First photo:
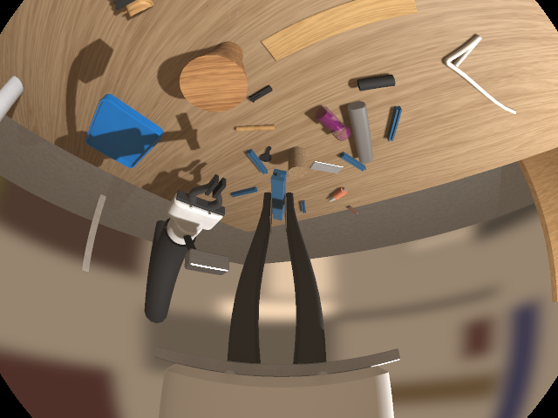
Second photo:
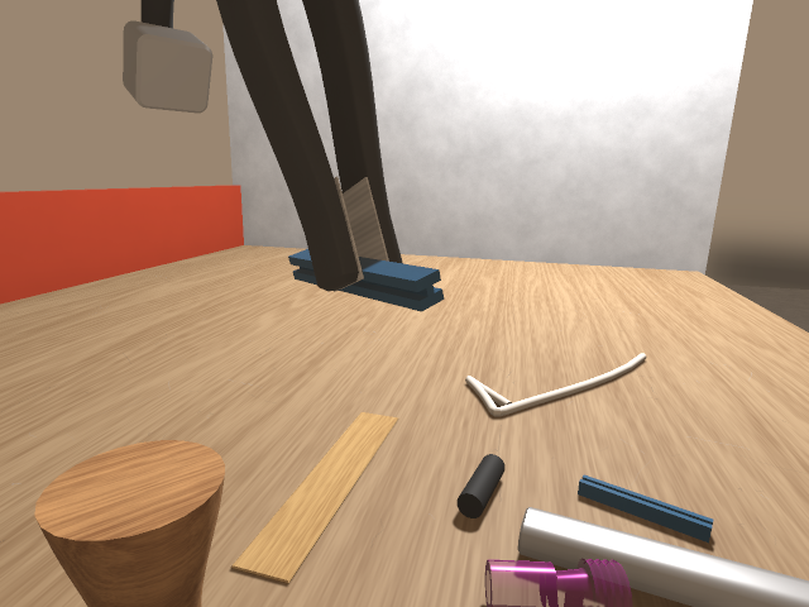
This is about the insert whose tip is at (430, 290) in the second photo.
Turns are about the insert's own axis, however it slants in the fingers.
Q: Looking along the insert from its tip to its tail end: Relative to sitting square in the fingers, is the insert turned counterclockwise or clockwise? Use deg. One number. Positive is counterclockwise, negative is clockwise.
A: 14

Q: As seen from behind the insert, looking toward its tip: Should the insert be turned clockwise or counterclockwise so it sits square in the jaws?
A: Counterclockwise

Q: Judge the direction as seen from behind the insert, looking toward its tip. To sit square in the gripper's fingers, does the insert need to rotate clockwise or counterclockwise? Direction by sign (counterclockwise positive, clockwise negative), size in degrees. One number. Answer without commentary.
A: 14

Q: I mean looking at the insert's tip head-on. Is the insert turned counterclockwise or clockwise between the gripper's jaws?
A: Counterclockwise
